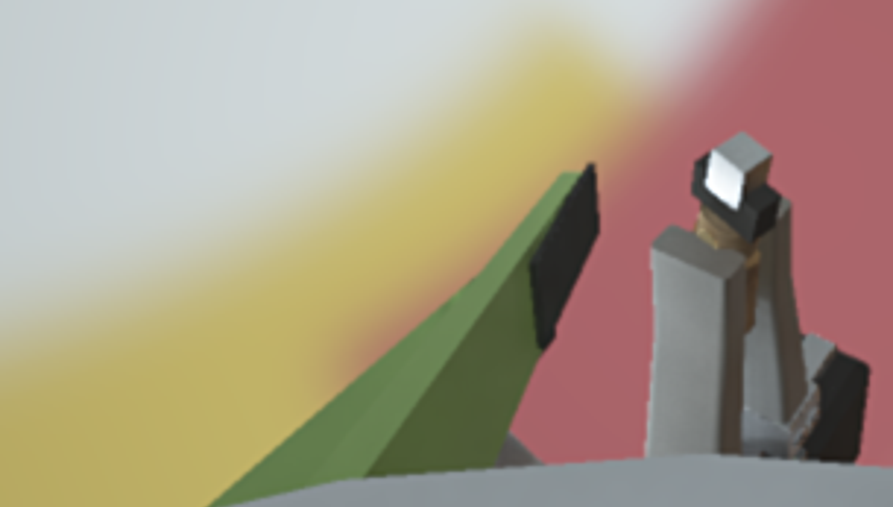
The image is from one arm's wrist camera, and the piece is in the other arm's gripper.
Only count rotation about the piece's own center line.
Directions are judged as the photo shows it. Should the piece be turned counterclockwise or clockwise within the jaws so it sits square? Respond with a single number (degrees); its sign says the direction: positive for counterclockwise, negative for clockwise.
12

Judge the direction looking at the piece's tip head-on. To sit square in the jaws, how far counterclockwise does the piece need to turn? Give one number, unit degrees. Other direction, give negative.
12
